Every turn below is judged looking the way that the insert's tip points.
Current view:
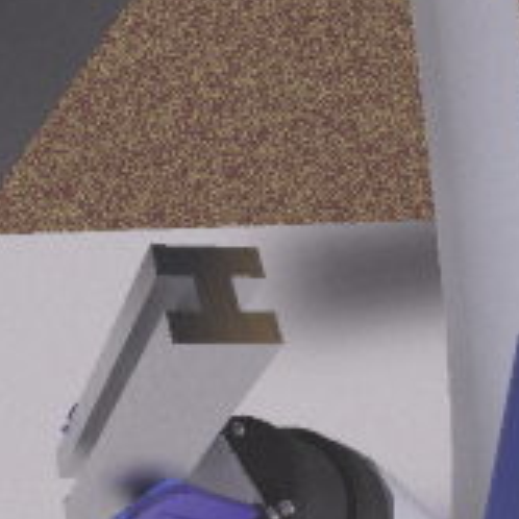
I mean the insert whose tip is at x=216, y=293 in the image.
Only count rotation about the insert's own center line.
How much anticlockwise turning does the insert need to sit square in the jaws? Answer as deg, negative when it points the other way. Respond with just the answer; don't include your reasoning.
-16

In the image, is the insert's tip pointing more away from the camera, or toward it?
Toward
